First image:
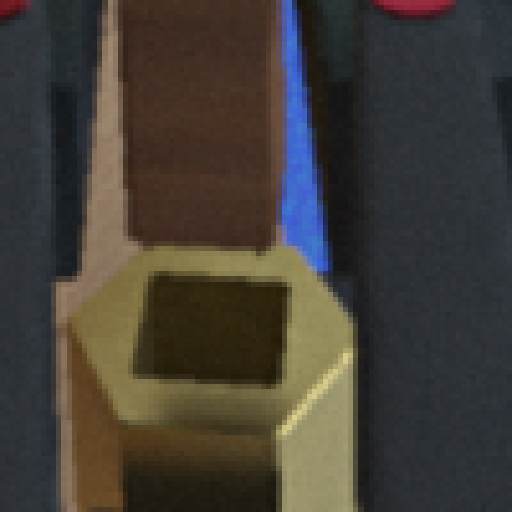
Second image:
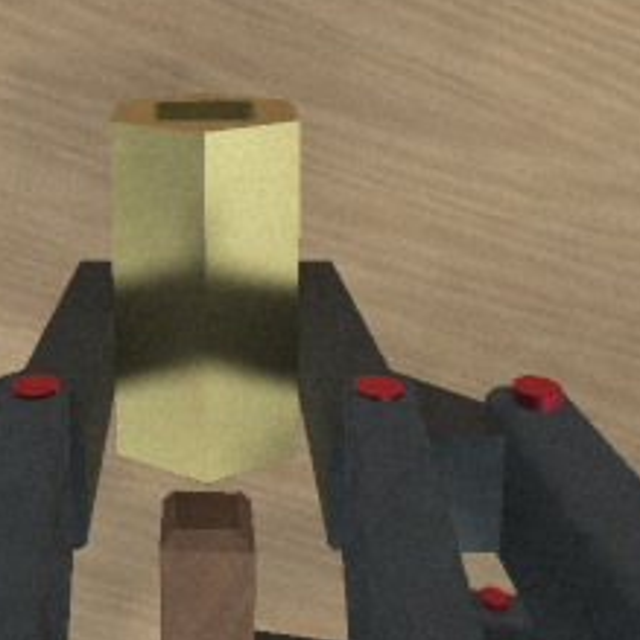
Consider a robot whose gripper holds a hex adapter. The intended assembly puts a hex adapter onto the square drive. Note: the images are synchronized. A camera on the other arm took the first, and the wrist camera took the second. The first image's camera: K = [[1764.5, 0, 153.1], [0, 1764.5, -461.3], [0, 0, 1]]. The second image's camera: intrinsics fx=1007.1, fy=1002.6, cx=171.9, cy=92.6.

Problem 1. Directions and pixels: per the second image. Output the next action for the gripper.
It's lined up and straight, so push it straight on.

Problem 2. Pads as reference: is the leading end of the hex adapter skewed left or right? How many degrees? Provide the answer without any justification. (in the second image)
0 deg
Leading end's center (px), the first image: [212, 327]
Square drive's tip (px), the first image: [209, 214]
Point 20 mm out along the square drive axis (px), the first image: [215, 401]
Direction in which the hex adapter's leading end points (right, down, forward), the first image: [-0.03, -0.95, -0.30]
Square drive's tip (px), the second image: [207, 510]
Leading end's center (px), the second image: [206, 430]
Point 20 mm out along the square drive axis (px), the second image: [206, 375]
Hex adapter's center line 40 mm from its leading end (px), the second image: [204, 144]
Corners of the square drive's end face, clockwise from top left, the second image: [170, 488], [243, 488], [246, 533], [167, 532]
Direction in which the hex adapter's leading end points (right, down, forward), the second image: [0.01, 0.98, 0.18]
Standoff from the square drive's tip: 11.9 mm
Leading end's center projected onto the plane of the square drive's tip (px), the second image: [207, 510]
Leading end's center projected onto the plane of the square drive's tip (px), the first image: [209, 214]
